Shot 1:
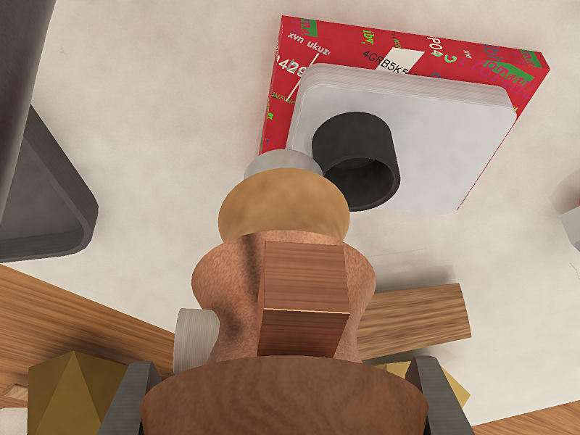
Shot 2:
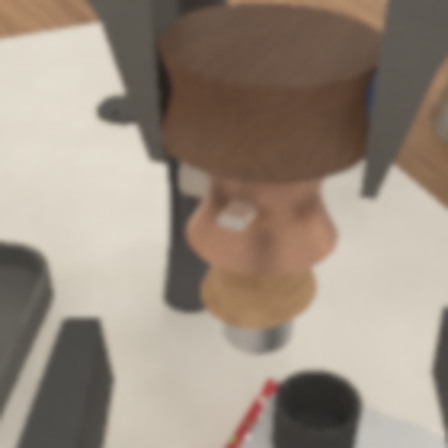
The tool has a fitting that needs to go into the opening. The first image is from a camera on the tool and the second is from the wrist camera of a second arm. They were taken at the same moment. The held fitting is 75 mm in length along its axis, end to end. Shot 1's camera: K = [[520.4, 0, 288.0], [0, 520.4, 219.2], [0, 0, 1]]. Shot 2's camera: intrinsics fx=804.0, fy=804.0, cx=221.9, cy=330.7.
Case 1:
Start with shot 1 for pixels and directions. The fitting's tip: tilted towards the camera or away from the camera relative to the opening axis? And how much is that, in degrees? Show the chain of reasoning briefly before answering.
If it were straight, the fitting would be seen about 47° from end-on
It's seen about 44° from end-on
Its tail end leans 47 - 44 = 3° towards the camera, so its tip points away from the camera
Answer: 3° away

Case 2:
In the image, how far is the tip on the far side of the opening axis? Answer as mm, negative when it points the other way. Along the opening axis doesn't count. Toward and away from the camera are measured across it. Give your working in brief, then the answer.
Shot 1: tip at (283, 177), opening at (357, 184)
Shot 2: tip at (257, 332), opening at (318, 400)
Let g be the gap along the axis, d the offset away from shot 1's camera, and s the offset to the right in shot 1
s ≈ -17.7 mm
In shot 1 it looks -4.0 mm out along the axis: 0.75 g + 0.66 d + 0.06 s = -4.0
In shot 2 it looks 15.1 mm out along the axis: 0.68 g - 0.73 d = 15.1
Solving: g = 7.9 mm, d = -13.4 mm
Answer: -13.4

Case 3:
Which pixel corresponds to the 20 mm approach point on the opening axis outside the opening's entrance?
(366, 248)

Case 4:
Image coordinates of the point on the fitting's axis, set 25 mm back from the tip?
(283, 265)

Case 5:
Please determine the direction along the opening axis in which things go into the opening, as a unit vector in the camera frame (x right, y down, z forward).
[-0.02, -0.78, 0.62]

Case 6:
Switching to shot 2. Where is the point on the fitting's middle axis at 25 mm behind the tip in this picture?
(261, 250)

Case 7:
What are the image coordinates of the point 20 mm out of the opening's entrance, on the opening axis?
(326, 342)

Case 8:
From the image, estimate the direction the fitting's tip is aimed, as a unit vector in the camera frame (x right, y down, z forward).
[-0.01, 0.77, 0.64]

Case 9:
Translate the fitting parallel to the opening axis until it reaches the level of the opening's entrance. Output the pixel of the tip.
(256, 354)

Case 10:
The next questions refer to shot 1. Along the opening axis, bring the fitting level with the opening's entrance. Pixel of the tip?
(283, 153)
